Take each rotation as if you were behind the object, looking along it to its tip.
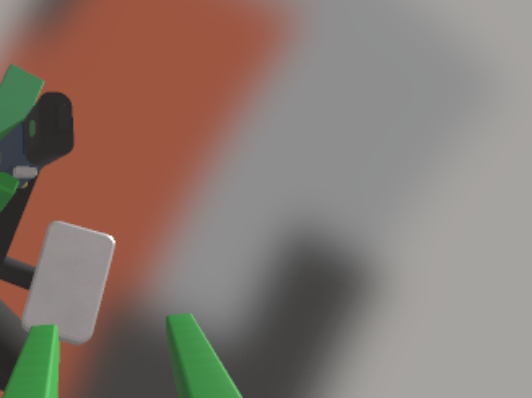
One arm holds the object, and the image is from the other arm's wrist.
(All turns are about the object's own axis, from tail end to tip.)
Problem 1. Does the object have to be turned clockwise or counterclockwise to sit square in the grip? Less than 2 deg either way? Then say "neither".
counterclockwise
